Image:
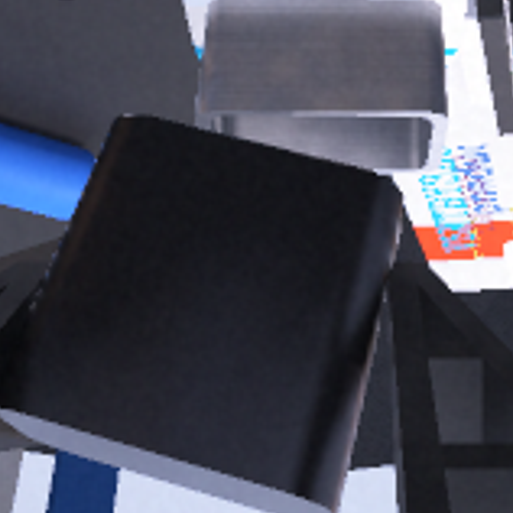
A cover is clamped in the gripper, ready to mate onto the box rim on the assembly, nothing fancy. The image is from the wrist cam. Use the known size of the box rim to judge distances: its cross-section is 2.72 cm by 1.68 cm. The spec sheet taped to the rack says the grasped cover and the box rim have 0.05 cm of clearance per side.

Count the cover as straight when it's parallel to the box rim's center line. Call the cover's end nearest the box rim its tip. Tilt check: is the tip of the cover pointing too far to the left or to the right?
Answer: right

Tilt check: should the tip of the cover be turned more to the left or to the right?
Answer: left

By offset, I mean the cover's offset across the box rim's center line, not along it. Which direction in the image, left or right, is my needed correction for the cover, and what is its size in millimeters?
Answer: Right, 7 mm

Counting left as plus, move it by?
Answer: -7 mm

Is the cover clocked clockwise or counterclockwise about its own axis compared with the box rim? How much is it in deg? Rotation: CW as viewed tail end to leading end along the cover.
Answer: counterclockwise, 0.6°

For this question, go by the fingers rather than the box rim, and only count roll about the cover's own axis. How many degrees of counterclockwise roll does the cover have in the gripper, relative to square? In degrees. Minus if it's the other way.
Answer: 0.0
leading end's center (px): [260, 179]
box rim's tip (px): [322, 144]
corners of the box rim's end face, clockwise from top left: [191, 110], [451, 112], [438, 174], [208, 172]
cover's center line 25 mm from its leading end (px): [177, 436]
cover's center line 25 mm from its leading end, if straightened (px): [242, 445]
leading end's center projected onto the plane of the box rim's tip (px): [263, 145]
